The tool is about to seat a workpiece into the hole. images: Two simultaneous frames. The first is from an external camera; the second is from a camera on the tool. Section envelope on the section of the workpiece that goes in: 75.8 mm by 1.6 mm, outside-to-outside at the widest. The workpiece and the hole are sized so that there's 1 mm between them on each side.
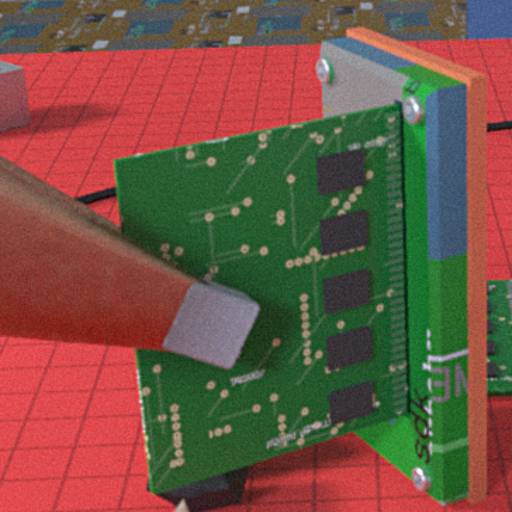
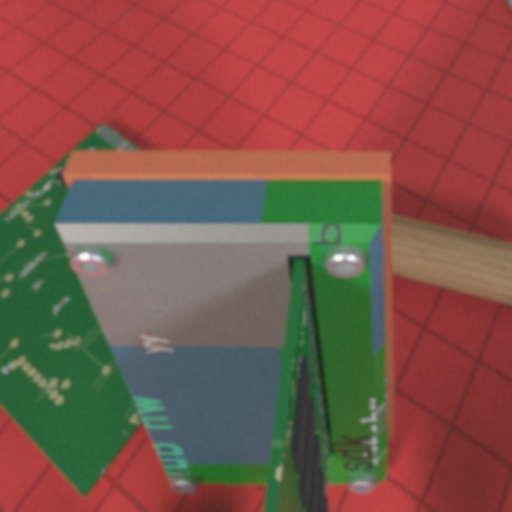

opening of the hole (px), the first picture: [403, 267]
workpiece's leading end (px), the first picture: [402, 266]
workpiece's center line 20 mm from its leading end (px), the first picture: [325, 286]
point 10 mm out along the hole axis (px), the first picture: [364, 277]
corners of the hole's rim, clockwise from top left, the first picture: [394, 98], [403, 102], [411, 420], [402, 414]
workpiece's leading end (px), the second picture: [314, 370]
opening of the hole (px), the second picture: [314, 370]
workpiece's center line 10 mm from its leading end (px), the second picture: [308, 439]
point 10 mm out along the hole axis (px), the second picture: [308, 438]
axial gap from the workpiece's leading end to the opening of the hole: 0 mm
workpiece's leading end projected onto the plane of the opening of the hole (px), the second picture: [314, 369]
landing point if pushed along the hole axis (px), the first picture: [403, 265]
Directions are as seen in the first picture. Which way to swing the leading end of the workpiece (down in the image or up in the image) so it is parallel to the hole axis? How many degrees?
0°
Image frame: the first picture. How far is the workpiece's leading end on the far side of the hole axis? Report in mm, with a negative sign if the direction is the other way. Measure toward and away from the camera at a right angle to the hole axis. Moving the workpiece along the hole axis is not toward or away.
0
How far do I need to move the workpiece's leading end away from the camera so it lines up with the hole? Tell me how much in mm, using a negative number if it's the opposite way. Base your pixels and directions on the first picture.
0
